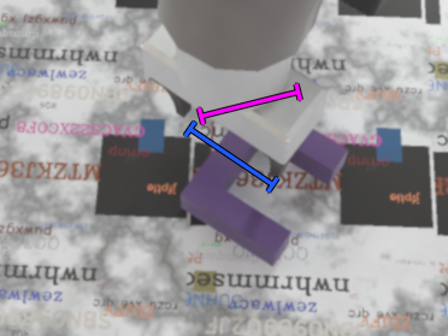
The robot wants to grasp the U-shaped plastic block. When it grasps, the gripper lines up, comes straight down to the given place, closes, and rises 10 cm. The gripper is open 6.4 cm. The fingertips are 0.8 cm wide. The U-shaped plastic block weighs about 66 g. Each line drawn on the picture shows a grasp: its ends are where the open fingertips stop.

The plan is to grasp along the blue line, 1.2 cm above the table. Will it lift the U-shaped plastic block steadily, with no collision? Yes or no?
Yes
